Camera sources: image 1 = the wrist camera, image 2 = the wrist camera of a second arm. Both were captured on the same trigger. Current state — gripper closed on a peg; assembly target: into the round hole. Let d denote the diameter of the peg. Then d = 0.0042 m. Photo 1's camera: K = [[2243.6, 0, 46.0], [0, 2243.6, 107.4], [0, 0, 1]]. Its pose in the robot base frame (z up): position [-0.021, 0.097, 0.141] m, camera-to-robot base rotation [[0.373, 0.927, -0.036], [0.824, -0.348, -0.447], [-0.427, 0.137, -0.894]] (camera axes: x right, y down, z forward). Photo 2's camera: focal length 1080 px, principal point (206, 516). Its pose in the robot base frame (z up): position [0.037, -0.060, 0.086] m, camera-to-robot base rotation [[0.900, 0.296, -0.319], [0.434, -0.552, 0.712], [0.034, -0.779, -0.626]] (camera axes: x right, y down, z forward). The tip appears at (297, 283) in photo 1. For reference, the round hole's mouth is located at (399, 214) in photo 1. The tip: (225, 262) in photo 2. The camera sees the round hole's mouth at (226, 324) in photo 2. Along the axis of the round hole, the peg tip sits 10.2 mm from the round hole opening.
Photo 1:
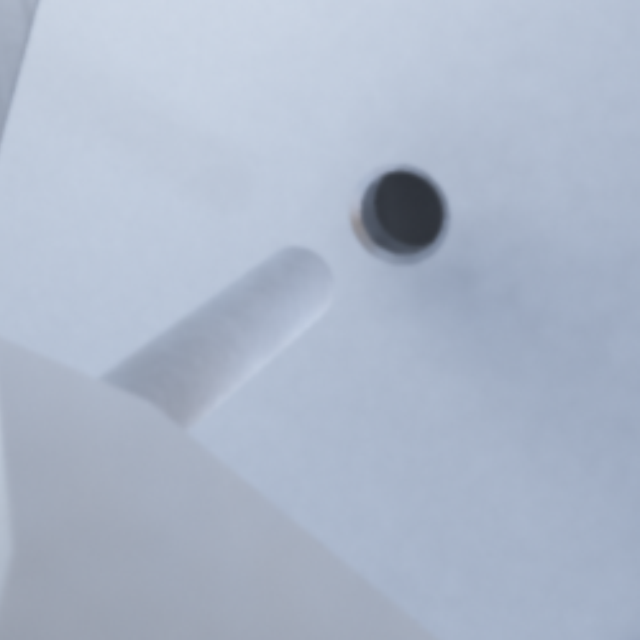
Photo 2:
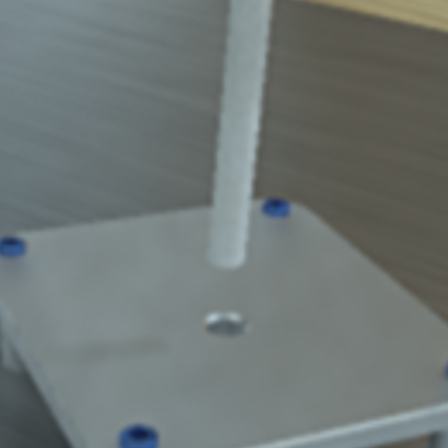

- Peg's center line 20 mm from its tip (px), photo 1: (186, 371)
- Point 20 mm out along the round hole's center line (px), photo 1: (282, 287)
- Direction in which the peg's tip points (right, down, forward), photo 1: [0.36, -0.13, 0.93]
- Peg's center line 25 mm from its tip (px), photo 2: (247, 39)
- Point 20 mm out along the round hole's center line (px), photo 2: (234, 172)
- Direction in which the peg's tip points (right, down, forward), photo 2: [-0.08, 0.81, 0.57]
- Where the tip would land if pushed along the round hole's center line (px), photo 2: (222, 337)
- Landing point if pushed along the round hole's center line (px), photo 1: (355, 247)

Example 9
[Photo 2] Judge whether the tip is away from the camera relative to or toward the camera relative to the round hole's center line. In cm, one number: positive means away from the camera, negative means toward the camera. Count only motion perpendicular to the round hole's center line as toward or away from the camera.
-0.33

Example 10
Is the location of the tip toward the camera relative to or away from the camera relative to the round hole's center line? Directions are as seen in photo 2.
Toward

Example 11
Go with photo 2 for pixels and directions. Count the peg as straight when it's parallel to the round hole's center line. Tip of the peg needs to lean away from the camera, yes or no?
Yes

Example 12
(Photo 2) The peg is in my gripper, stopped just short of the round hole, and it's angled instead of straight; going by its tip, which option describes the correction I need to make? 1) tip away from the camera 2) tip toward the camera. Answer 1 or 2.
1

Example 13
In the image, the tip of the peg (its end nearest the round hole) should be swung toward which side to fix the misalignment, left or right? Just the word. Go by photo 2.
right

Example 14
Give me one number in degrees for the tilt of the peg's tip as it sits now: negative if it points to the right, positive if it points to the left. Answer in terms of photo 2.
+3°

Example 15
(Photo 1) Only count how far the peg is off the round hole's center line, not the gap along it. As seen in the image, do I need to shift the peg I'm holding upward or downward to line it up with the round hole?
upward

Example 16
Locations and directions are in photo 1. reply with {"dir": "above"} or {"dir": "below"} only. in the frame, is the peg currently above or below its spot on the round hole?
{"dir": "below"}
